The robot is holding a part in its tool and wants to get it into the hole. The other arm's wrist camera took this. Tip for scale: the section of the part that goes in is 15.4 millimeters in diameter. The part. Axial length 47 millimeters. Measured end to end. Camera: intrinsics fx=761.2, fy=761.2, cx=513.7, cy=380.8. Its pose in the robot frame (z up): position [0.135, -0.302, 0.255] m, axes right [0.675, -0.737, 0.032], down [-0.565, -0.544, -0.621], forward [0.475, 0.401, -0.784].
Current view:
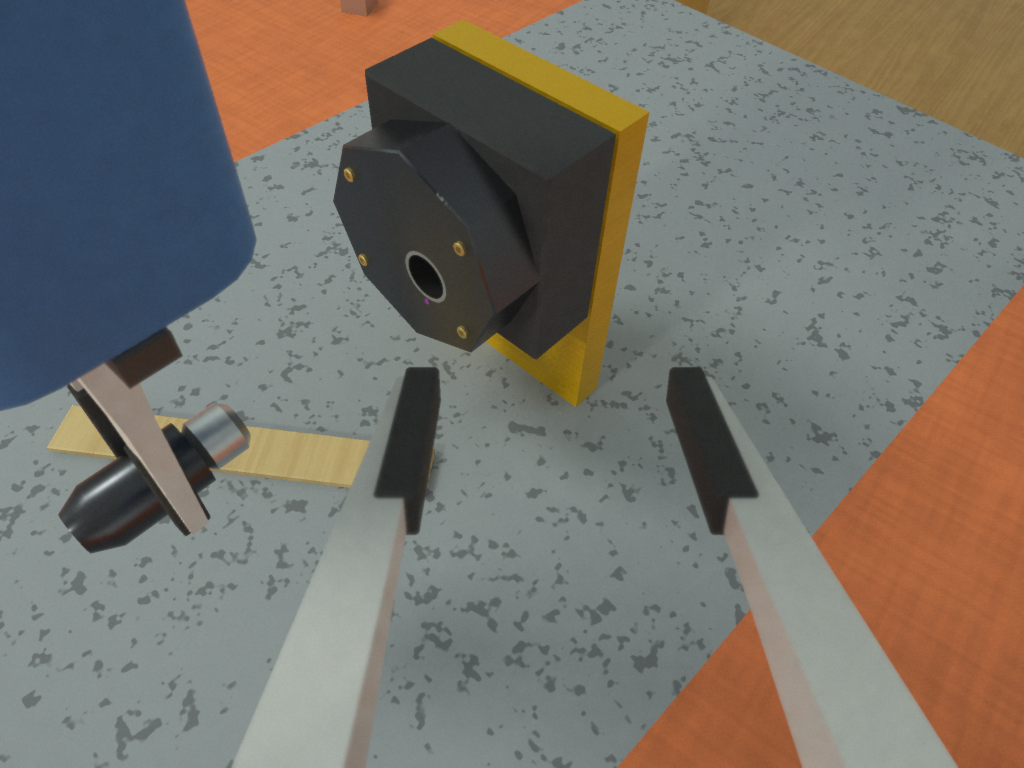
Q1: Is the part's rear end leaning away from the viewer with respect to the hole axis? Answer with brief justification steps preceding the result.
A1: If it were straight, the part would be seen about 79° from end-on
It's seen about 82° from end-on
Its rear end leans 82 - 79 = 3° away from the viewer, so its tip points toward the viewer
So: Yes

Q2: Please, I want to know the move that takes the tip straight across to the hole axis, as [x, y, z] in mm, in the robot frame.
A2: [0.0, 0.4, 5.0]

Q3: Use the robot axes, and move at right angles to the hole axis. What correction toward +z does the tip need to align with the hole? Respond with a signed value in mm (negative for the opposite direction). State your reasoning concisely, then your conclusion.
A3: Move toward the bottom of the picture ≈ -3.4 mm, along [0.00, -0.79, -0.62]
Move away from the viewer ≈ -3.7 mm, along [0.00, 0.62, -0.79]
z: -3.4 × -0.62 + -3.7 × -0.79 = 5.0 mm
So: 5.0

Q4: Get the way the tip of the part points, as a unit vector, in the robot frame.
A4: [1.00, -0.04, 0.04]

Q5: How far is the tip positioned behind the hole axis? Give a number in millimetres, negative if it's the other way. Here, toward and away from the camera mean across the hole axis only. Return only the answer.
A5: 3.7

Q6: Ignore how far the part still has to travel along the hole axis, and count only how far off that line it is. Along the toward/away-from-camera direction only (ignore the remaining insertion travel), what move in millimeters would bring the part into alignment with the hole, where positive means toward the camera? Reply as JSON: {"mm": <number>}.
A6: {"mm": 3.7}

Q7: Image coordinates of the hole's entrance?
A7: (425, 277)

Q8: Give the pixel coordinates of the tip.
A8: (238, 420)

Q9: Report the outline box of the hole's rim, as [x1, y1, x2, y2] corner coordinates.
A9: [408, 254, 443, 298]

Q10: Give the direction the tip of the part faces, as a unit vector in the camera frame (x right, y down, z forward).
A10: [0.70, -0.57, 0.42]

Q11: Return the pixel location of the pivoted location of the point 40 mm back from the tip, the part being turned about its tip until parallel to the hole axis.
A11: (102, 515)
